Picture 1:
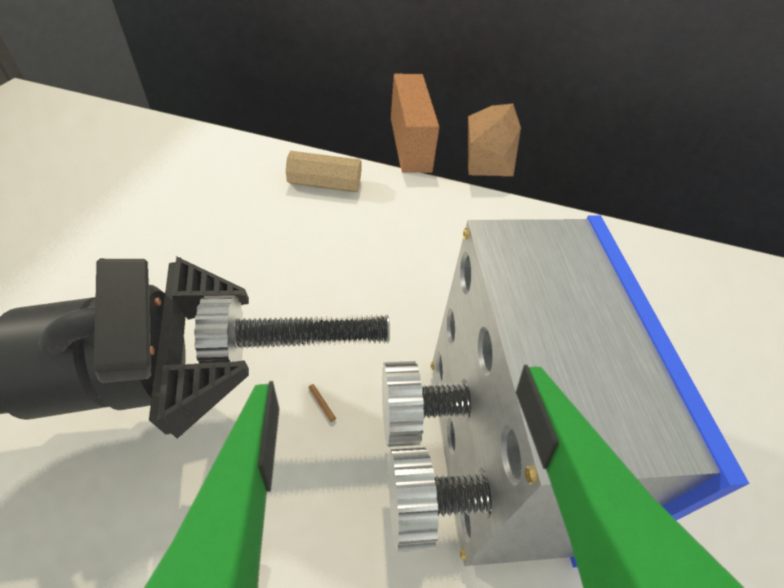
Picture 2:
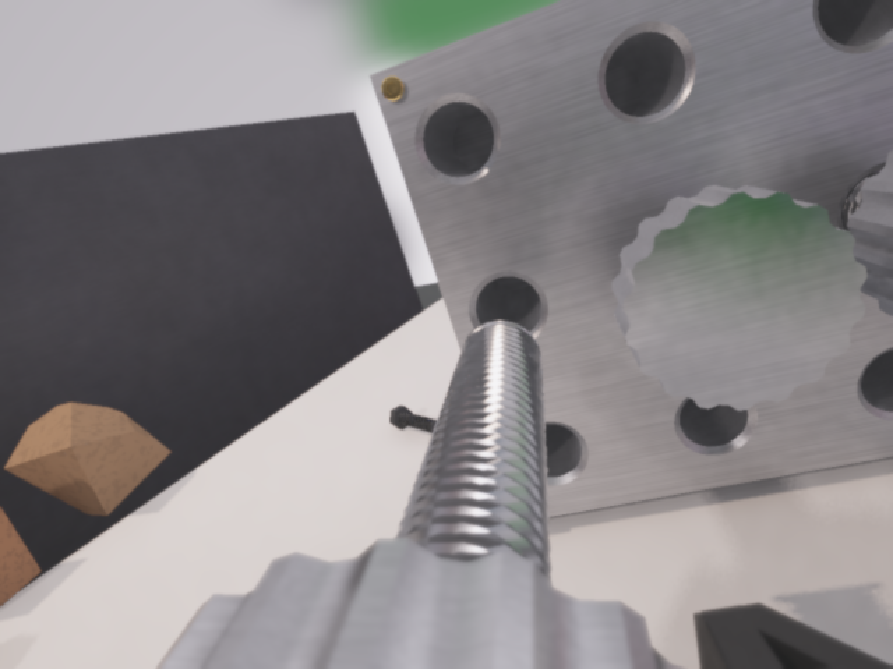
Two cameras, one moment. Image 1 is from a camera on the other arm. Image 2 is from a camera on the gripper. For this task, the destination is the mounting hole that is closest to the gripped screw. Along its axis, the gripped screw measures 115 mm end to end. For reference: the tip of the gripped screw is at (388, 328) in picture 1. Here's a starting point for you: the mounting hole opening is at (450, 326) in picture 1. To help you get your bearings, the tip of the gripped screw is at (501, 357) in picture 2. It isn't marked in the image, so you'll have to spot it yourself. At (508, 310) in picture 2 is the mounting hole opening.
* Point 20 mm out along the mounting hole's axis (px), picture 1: (420, 327)
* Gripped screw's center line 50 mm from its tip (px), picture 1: (310, 331)
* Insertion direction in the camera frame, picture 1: [0.99, -0.02, 0.10]
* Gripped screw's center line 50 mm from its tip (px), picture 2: (484, 470)
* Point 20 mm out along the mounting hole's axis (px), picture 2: (505, 330)
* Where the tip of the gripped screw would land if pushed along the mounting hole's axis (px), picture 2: (508, 310)
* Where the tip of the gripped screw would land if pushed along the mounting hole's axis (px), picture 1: (450, 326)
